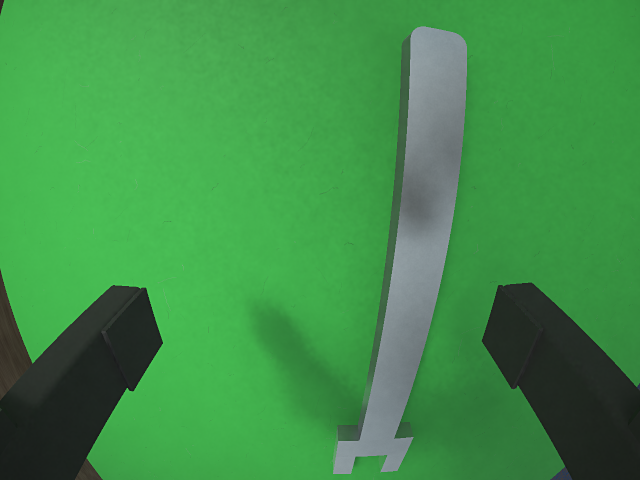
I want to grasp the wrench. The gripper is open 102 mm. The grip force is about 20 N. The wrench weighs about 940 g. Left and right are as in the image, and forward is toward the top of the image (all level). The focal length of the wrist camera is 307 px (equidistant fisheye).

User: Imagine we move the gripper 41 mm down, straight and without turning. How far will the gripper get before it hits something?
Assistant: All the way

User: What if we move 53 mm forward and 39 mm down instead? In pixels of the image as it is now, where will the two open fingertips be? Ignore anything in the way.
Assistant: [183, 129] and [460, 128]

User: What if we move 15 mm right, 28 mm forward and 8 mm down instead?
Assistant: [191, 218] and [534, 218]

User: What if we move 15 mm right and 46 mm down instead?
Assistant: [235, 256] and [470, 254]

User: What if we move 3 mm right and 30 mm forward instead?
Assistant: [140, 221] and [519, 219]
